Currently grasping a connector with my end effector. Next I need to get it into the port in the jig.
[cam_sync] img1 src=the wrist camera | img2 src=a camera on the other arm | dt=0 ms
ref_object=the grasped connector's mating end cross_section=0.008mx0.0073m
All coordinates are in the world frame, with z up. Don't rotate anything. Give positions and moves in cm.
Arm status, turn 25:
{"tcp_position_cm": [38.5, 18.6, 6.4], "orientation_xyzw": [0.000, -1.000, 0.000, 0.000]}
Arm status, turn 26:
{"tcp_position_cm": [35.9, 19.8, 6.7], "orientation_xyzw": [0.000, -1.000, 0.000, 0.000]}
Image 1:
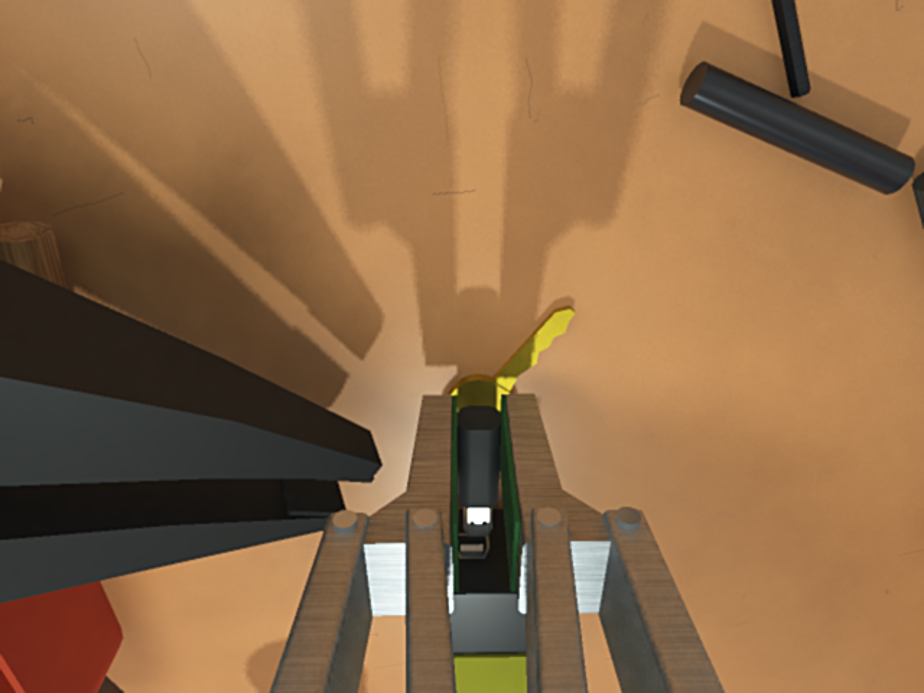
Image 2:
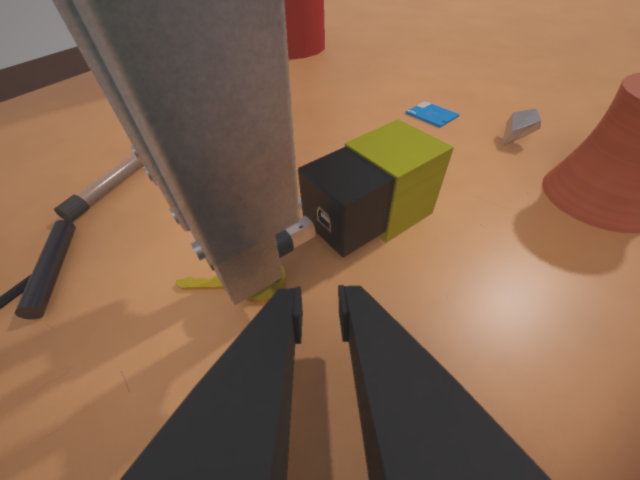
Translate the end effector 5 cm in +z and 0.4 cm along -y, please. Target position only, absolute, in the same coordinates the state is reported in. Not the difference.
[35.9, 19.4, 11.7]
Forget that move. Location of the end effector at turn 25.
[38.5, 18.6, 6.4]
